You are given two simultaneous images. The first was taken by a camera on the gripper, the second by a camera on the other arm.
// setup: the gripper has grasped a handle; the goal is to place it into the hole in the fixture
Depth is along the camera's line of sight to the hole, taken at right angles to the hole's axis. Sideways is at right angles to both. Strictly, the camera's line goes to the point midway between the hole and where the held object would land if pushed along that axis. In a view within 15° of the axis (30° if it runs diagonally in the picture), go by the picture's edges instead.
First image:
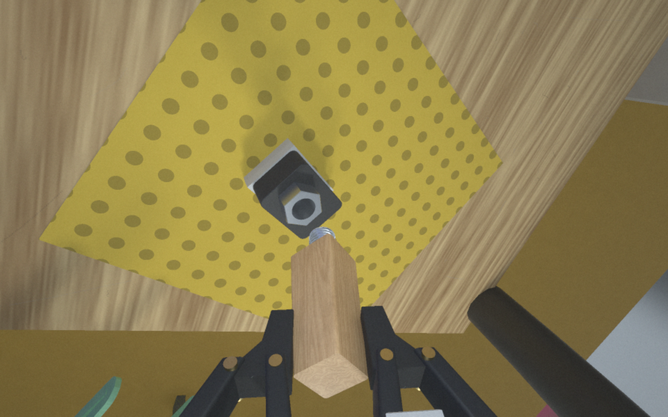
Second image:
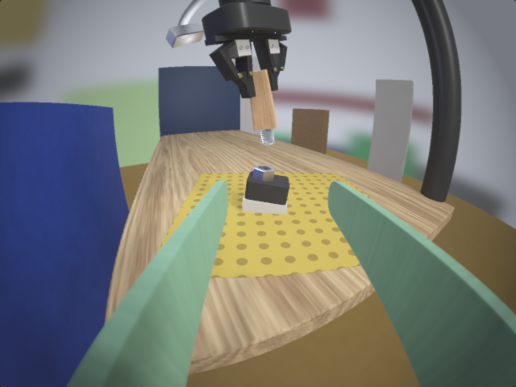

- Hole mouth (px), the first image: x=303, y=209
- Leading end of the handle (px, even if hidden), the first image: x=322, y=237
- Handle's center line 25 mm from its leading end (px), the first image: x=323, y=264
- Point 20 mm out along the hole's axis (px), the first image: x=314, y=225
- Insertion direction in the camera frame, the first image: [-0.42, -0.52, 0.74]
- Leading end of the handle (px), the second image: x=268, y=142
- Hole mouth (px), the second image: x=264, y=167
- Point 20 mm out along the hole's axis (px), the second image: x=267, y=152
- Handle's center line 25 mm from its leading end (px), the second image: x=265, y=123
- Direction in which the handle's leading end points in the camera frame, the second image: [0.15, 0.79, 0.59]
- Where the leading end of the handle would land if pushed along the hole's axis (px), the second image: x=264, y=167
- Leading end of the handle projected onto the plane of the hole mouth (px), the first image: x=303, y=209
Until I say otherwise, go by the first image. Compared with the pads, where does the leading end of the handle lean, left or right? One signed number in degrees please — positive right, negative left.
0
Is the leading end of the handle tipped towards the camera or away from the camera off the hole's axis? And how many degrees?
13 deg away
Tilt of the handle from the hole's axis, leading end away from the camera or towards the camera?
Away
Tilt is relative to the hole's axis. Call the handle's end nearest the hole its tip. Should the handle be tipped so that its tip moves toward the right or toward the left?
Its tip should move toward the left.
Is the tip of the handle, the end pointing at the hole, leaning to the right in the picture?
Yes
